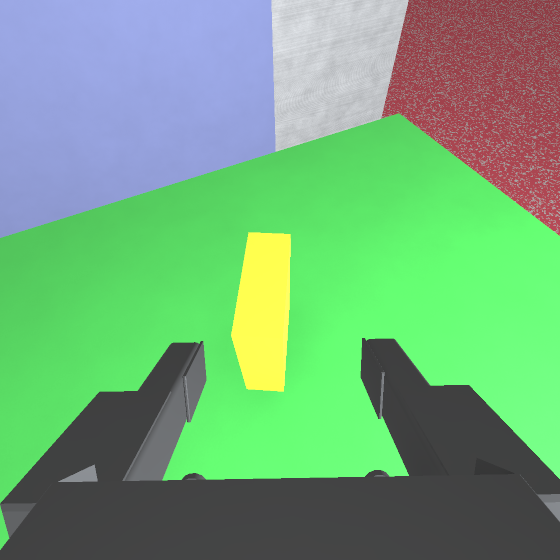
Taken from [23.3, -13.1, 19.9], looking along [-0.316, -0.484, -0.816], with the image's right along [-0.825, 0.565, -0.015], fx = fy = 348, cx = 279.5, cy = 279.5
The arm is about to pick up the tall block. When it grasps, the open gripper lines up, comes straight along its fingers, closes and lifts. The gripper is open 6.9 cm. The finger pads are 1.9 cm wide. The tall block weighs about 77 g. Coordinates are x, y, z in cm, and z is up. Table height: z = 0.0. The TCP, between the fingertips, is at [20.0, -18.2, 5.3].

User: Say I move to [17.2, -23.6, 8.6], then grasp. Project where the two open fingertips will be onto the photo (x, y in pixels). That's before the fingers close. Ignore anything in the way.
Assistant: [190, 211] and [337, 208]

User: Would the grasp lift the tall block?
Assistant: No.

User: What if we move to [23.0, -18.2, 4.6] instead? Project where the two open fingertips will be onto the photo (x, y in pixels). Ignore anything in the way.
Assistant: [146, 404] and [306, 401]

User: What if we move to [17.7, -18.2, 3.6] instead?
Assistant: [250, 350] and [388, 347]
